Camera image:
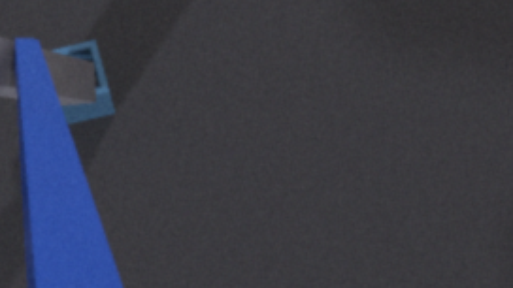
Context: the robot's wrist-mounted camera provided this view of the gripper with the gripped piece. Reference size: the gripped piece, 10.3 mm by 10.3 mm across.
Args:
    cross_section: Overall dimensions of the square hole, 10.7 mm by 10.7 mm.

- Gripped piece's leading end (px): (77, 84)
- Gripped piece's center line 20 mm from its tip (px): (39, 76)
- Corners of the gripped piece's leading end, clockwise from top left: (58, 66), (93, 62), (96, 102), (60, 105)
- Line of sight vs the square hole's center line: 13°
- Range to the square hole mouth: 20.7 cm
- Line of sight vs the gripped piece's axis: 27°
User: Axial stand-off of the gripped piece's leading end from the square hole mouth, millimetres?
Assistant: Unclear when looking along the axis: roughly 0 to 9 mm. A side view would help.
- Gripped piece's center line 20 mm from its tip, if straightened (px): (69, 67)
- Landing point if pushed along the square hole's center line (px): (78, 87)
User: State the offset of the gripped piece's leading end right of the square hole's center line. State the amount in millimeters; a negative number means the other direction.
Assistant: +1
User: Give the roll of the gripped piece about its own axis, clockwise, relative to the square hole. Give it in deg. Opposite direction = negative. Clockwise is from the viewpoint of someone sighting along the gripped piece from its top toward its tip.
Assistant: +12
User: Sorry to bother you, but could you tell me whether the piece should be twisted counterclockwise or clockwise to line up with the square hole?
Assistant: Counterclockwise
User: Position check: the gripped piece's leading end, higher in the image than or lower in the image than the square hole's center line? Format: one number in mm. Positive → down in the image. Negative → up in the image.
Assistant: +4
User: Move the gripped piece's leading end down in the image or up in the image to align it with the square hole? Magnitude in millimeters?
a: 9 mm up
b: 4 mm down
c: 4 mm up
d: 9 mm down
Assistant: c
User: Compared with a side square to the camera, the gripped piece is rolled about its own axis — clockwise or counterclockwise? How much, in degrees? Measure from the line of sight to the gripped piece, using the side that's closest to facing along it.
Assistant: 16° counterclockwise
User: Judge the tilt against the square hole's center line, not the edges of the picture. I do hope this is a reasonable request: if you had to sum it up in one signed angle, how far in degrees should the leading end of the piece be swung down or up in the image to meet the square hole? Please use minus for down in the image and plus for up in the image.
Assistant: -4°
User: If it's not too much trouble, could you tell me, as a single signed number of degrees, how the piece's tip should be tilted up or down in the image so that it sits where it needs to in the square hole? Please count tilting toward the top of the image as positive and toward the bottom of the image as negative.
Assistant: -4°
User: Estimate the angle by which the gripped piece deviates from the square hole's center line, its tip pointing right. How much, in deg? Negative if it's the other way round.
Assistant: +22
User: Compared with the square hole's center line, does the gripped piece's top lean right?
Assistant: No
